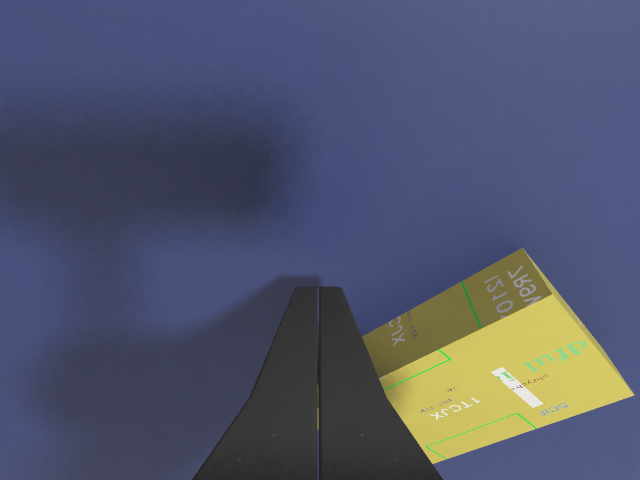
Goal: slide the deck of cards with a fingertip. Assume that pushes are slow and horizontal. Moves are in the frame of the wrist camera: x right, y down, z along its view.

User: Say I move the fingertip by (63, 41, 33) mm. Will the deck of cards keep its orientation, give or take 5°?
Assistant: No.

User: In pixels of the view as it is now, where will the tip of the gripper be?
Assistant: (487, 391)
